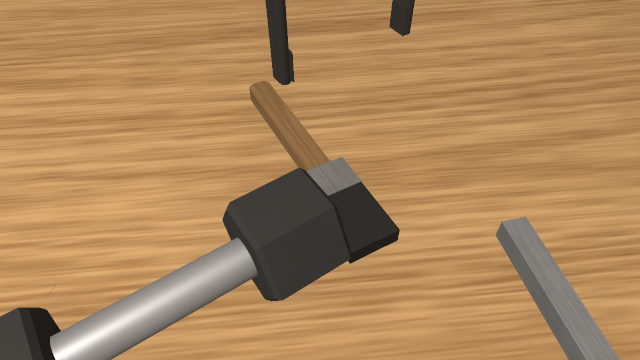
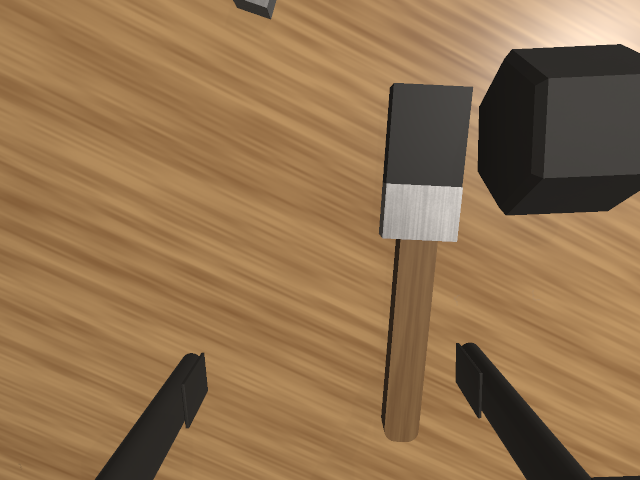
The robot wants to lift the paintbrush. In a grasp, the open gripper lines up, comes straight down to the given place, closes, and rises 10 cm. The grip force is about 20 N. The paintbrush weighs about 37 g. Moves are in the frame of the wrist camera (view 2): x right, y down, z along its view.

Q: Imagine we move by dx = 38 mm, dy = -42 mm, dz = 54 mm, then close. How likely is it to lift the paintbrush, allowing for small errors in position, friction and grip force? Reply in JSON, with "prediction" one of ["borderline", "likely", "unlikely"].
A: {"prediction": "likely"}
